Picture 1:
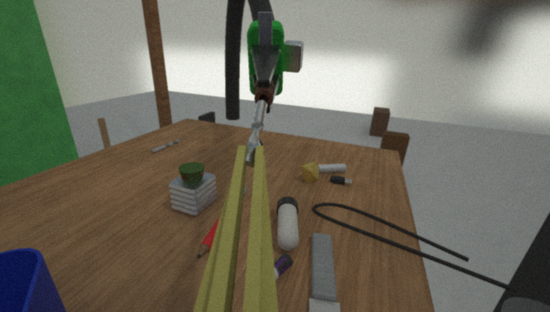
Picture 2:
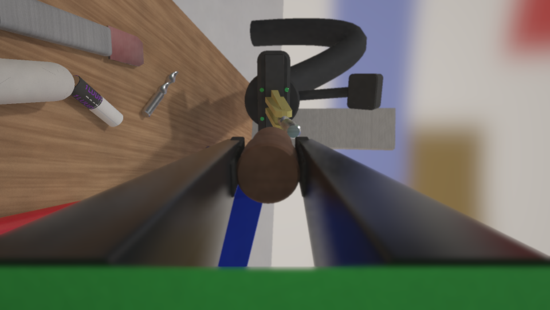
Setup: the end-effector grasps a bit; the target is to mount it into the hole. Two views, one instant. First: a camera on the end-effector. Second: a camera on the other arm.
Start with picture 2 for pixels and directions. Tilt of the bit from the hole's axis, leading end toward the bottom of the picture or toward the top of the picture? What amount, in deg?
4° up

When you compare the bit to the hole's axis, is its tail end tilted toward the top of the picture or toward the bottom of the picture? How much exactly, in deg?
4° down

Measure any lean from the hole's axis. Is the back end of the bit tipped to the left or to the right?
left
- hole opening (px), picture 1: (263,99)
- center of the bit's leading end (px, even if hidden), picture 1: (261,104)
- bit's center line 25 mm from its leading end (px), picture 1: (258,119)
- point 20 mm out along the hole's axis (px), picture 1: (263,107)
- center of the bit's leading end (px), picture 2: (293,131)
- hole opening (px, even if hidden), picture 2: (271,147)
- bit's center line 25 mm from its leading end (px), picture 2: (288,126)
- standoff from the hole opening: 39.1 mm
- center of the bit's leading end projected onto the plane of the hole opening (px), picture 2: (296,148)
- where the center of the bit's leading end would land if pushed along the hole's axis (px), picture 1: (263,88)
